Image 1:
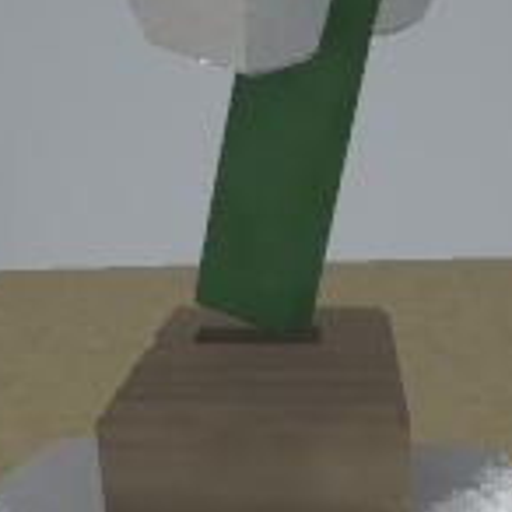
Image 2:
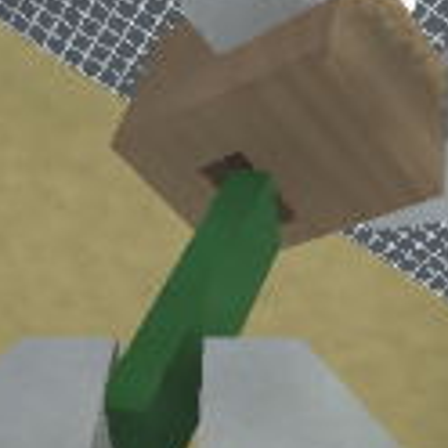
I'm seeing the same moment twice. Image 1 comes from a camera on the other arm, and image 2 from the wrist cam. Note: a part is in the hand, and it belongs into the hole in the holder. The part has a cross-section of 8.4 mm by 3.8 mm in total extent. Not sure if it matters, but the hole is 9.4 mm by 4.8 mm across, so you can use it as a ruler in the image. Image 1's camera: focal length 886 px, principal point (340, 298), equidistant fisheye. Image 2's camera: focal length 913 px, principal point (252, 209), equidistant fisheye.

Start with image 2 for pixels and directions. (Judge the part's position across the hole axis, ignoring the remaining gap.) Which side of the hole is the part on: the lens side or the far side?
the lens side
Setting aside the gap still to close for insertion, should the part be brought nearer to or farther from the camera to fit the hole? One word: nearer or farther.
farther
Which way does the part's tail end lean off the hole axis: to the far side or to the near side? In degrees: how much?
8° to the near side
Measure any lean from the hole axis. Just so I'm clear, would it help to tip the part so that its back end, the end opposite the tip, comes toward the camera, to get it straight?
No
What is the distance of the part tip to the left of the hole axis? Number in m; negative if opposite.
-0.001
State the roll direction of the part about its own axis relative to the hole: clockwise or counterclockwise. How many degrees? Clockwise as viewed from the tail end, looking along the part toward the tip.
26° clockwise
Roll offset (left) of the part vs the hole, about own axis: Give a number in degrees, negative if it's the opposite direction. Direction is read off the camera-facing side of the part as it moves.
-26
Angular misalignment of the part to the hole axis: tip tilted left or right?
right
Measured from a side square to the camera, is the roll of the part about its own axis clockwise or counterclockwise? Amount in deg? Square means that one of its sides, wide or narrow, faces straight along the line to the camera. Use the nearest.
29° counterclockwise
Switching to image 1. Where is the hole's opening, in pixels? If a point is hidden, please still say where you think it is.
(258, 334)
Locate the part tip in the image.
(251, 316)
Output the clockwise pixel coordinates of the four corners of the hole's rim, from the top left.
(203, 325), (318, 325), (317, 343), (193, 343)
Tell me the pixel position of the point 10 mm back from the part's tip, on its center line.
(275, 188)
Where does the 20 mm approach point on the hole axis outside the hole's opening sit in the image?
(253, 74)
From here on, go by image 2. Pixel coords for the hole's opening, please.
(248, 194)
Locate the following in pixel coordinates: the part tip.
(257, 206)
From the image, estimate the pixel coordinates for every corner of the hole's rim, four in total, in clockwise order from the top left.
(199, 170), (239, 153), (296, 218), (257, 232)
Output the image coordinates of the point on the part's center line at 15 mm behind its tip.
(203, 311)
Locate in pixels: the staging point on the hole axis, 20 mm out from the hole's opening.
(202, 367)
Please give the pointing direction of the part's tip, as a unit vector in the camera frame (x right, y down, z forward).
[0.30, -0.57, 0.76]
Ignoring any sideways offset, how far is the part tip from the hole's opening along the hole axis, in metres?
0.002 m
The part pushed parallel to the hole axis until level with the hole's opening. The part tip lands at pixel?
(261, 193)
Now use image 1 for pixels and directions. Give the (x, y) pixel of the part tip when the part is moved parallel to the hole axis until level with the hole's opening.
(252, 338)
